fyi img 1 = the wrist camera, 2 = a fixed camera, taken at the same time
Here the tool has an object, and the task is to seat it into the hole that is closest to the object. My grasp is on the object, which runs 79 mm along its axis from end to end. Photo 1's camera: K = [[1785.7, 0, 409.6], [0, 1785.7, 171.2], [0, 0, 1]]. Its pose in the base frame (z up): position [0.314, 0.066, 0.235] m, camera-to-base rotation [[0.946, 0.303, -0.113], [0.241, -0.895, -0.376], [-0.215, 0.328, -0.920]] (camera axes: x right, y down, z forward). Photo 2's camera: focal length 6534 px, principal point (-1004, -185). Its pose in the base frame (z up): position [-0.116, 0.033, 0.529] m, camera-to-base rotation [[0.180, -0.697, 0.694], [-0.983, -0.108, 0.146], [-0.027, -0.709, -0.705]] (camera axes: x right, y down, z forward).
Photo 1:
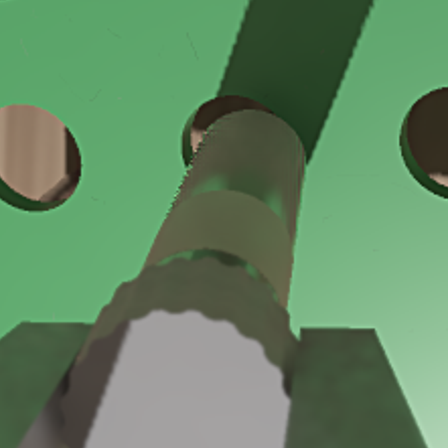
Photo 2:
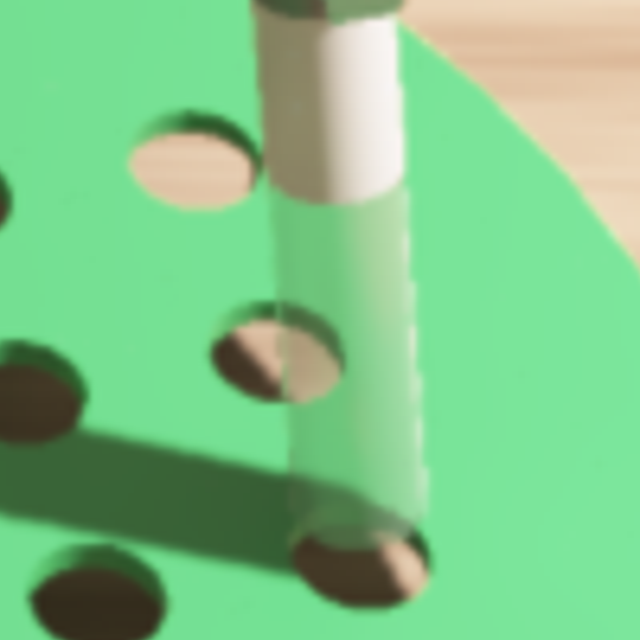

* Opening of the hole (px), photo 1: (236, 151)
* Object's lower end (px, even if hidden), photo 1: (251, 162)
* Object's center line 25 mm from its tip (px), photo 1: (234, 218)
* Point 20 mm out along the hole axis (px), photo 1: (175, 215)
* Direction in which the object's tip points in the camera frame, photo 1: [-0.03, -0.22, 0.98]
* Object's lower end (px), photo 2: (359, 514)
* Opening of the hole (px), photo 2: (360, 556)
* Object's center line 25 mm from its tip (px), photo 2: (343, 293)
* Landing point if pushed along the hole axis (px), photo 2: (356, 534)
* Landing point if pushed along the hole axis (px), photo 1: (258, 154)

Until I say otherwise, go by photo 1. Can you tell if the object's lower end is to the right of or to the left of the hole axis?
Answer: Right

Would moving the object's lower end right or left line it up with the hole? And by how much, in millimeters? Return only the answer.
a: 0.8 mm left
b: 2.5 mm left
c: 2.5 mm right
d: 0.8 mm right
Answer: b

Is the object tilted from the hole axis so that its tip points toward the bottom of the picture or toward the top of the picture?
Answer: Down

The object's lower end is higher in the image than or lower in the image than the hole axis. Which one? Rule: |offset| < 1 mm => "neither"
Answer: neither

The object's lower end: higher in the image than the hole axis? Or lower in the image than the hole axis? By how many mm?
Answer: 0.1 mm lower

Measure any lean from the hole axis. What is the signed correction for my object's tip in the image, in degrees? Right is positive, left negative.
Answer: 14°

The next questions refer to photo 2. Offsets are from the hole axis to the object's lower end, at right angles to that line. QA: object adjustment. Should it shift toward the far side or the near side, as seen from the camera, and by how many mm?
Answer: Near side, 2.4 mm
